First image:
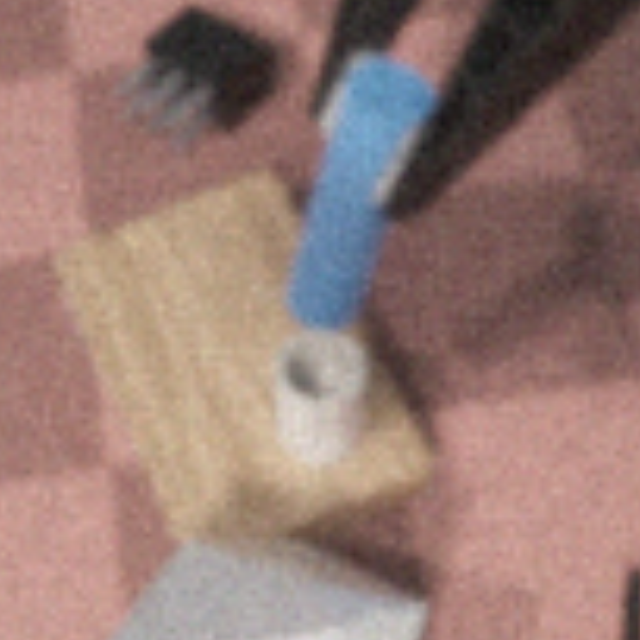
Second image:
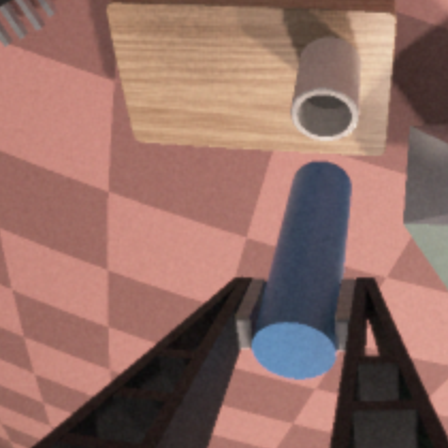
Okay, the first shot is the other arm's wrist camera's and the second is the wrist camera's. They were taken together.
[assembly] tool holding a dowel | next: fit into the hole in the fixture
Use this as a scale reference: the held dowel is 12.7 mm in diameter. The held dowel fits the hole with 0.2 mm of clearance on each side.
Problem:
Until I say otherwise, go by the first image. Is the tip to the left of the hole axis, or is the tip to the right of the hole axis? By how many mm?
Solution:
Right, 1 mm

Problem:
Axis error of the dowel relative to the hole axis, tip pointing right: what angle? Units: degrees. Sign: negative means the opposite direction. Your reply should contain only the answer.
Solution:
-12

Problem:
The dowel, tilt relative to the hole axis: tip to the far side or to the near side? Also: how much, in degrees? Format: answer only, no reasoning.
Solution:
Near side, 7°

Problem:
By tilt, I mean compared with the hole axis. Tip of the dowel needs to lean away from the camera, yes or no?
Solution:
Yes

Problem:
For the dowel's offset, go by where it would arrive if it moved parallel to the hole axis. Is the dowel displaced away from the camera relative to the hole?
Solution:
No
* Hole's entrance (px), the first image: [319, 368]
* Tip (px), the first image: [322, 301]
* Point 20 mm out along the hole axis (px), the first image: [318, 307]
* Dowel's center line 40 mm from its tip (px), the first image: [379, 126]
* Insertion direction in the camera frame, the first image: [-0.05, 0.39, 0.92]
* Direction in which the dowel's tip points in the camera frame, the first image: [-0.25, 0.49, 0.84]
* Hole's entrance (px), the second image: [324, 116]
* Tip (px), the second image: [321, 186]
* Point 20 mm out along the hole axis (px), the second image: [317, 175]
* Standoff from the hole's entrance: 23 mm
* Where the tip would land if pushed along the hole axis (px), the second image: [329, 115]
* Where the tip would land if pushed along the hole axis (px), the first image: [323, 373]

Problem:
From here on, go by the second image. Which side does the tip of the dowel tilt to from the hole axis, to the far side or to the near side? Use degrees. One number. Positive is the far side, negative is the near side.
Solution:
+14

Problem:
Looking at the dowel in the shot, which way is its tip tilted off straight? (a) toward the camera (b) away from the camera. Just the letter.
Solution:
b
